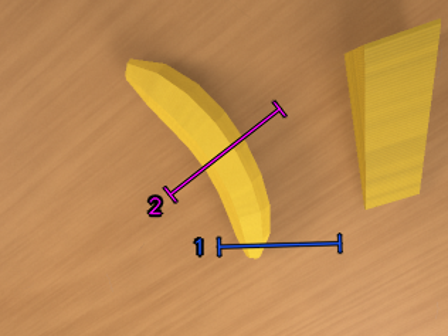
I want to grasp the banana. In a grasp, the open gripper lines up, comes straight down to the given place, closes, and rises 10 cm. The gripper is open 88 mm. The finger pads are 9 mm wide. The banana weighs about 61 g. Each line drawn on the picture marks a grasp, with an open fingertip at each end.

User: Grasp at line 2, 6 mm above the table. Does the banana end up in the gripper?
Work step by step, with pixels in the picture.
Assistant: Open fingertips: (170, 194) and (279, 109)
Way in: clear.
The fingers overlap it by 20 mm from their tips.
Width at the pads: 30 mm
Once gripped, the pads press on it head-on.
Weight: about 61 g
Center of mass: (219, 161), 5 mm horizontally from the middle of where it's gripped
The pads can hold that.
Answer: Yes
